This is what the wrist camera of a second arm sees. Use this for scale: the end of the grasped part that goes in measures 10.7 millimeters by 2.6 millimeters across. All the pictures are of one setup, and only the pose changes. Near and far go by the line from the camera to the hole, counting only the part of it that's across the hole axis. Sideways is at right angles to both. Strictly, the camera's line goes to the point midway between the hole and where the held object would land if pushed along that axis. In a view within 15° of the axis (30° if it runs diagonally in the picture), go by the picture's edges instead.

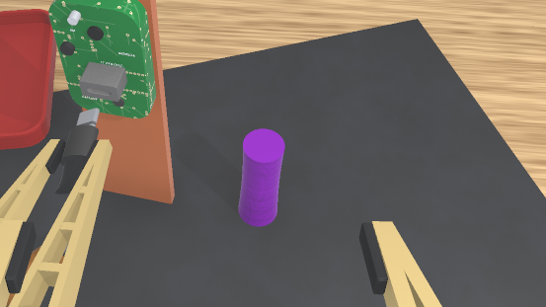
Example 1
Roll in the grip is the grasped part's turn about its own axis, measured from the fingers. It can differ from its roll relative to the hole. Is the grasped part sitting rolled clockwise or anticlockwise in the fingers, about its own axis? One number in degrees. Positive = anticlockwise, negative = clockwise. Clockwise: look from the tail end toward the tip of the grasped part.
14

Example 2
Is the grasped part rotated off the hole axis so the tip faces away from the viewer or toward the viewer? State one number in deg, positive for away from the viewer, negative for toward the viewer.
3

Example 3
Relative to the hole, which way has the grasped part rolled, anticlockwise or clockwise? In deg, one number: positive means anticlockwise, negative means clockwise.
28
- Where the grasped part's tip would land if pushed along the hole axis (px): [99, 92]
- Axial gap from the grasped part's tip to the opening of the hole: 12.3 mm

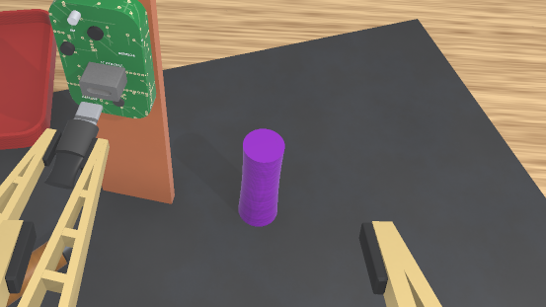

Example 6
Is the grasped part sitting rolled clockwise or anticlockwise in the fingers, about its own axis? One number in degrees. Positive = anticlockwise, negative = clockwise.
-1

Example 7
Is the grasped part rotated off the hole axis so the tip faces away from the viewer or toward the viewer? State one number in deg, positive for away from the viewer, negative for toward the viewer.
-4

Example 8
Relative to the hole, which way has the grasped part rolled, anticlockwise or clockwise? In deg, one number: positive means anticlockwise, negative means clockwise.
-1
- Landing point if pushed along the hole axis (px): [99, 88]
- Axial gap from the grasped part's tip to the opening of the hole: 10.2 mm

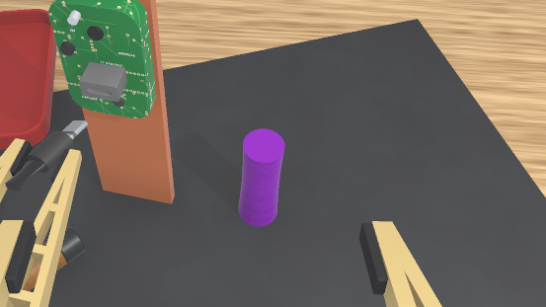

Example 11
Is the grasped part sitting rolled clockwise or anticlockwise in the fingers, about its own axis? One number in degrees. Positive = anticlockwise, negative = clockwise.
31

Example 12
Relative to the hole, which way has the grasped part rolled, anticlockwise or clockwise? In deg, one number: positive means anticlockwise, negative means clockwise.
31
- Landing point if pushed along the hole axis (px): [96, 89]
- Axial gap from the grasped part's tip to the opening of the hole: 20.2 mm

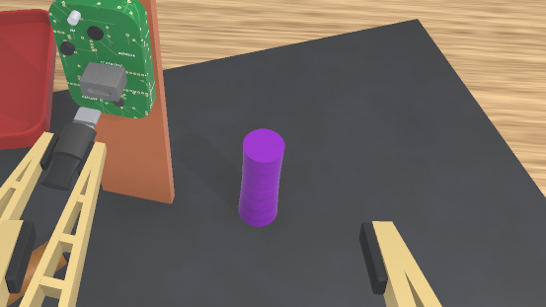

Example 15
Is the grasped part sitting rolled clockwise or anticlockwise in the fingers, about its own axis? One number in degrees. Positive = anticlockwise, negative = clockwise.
0

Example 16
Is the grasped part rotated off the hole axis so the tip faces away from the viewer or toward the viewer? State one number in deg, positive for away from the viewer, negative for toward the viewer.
0

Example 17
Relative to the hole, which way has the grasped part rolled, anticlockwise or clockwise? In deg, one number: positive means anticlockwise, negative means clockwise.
0
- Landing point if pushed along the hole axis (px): [99, 91]
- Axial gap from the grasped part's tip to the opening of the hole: 11.5 mm

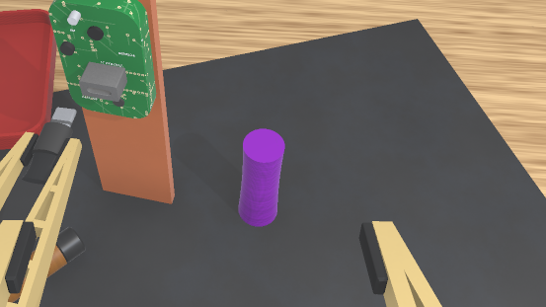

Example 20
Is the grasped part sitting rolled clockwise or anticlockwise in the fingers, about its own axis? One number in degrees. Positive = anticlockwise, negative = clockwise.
-4

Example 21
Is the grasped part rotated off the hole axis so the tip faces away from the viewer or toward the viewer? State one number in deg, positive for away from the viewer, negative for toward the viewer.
0

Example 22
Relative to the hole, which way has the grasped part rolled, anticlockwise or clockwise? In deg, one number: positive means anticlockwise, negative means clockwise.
3
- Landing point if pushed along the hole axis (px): [67, 109]
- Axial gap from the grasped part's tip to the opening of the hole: 0.3 mm

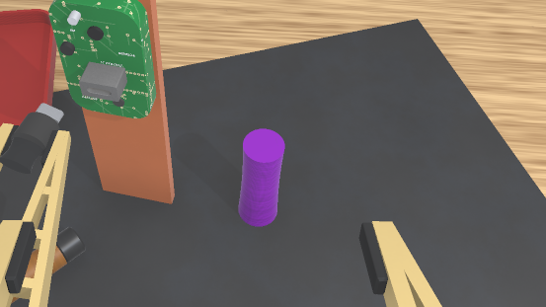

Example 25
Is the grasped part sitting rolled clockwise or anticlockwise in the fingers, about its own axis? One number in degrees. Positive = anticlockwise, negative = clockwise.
-21

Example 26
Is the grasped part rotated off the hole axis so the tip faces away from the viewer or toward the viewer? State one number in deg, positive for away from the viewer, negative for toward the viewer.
20

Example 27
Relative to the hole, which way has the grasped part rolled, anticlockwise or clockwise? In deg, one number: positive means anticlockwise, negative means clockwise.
-22
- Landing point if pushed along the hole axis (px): [72, 70]
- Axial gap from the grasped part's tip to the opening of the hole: 23.5 mm

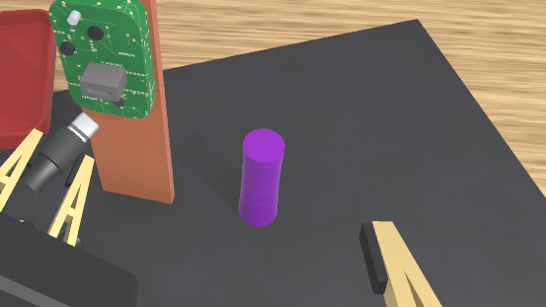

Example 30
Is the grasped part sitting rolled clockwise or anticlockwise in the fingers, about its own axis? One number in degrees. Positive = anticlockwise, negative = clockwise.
1

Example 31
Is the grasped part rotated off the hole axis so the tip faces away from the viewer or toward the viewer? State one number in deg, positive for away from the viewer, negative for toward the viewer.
-10

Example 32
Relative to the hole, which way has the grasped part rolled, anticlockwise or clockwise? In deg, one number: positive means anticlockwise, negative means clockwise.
-29
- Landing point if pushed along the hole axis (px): [100, 99]
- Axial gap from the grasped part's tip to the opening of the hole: 12.8 mm

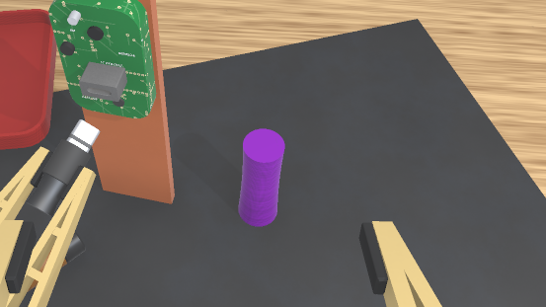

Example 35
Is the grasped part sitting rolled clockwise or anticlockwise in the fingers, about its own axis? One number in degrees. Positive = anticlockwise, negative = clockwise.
-31

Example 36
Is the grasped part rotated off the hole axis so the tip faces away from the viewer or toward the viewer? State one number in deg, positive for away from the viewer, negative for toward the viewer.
-20

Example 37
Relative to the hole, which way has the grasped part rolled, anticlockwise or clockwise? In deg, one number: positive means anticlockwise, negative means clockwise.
-31
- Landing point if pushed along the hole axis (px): [106, 90]
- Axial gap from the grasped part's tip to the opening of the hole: 21.0 mm
